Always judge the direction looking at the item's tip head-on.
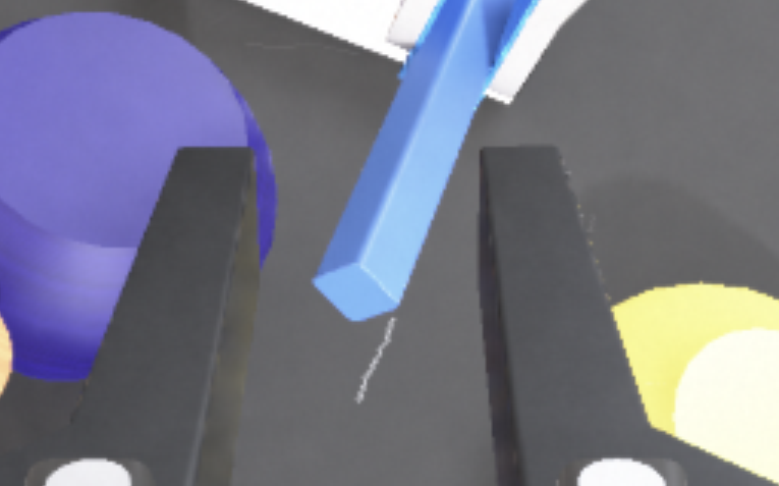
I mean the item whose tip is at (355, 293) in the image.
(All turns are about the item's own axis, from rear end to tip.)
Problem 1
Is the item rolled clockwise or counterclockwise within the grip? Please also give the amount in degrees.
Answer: clockwise, 29°
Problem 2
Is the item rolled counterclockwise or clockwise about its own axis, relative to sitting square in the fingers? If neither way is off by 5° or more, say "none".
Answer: clockwise
